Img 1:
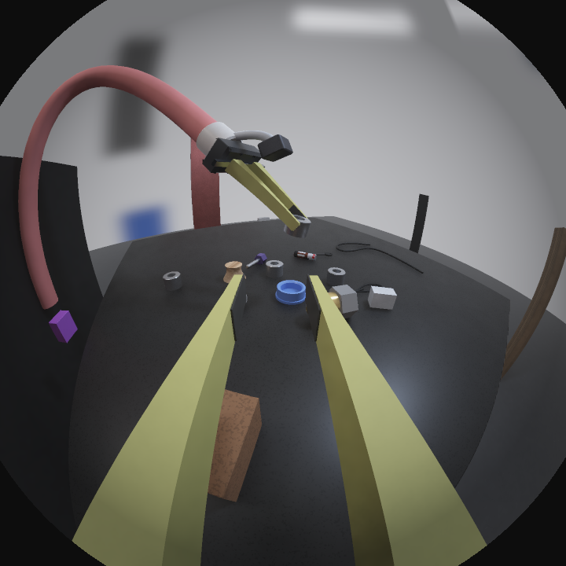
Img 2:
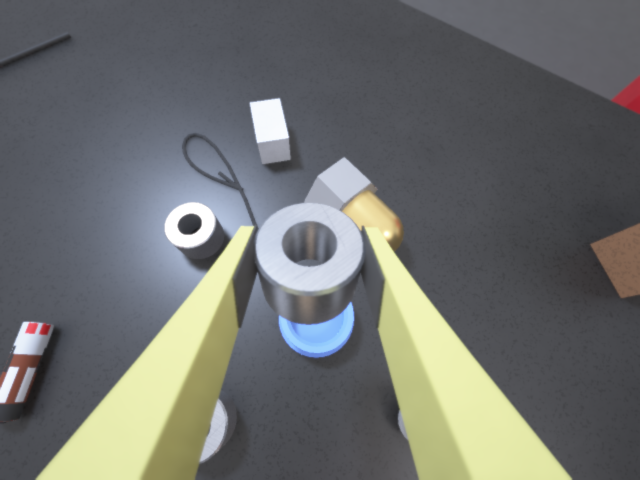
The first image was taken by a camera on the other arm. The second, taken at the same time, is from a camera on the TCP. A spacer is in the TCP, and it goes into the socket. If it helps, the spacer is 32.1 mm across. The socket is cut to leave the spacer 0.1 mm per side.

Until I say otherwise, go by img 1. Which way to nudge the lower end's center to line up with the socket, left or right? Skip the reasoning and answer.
left
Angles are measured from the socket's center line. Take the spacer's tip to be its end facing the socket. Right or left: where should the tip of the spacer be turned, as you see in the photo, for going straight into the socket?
right
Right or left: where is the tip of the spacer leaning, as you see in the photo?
left
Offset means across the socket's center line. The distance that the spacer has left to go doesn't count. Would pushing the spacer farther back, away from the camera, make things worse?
Yes
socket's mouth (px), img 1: (291, 286)
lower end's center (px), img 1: (295, 232)
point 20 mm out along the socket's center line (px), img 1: (292, 274)
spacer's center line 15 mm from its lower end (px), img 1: (298, 222)
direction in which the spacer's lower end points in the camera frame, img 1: [-0.24, 0.81, 0.53]
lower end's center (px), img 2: (309, 279)
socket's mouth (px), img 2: (317, 313)
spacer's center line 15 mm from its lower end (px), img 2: (309, 255)
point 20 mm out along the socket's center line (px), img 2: (318, 308)
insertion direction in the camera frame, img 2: [-0.03, 0.38, 0.92]
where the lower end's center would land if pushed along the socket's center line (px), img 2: (308, 314)
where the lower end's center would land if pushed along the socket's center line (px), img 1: (292, 285)
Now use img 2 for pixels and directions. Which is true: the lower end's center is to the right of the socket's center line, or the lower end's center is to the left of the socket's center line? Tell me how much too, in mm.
left, 4.8 mm
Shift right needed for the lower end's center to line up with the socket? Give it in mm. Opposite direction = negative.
+4.8
